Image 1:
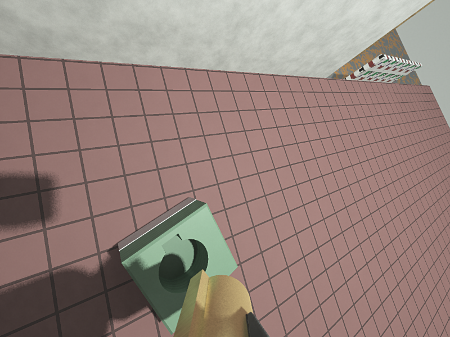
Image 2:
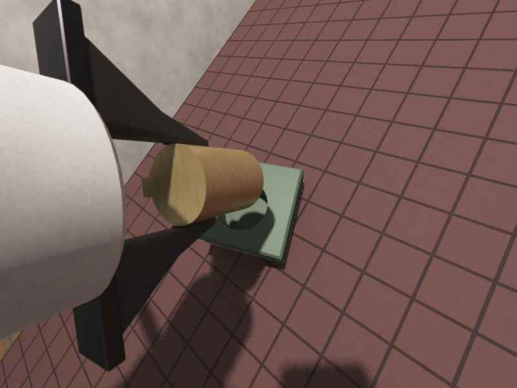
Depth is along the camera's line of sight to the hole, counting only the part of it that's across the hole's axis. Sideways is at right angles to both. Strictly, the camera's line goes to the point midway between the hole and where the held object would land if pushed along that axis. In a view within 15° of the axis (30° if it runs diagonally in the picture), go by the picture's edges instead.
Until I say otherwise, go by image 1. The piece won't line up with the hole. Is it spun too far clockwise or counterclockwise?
It's spun 11° too far counterclockwise.
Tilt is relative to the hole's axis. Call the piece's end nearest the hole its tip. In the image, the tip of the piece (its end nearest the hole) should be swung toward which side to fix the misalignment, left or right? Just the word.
left
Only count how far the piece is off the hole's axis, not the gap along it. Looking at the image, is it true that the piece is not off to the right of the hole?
No
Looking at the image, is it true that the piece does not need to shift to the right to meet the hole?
Yes
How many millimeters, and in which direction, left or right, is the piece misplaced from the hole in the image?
1.8 mm, right
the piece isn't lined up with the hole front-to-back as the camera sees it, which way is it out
back, away from the camera
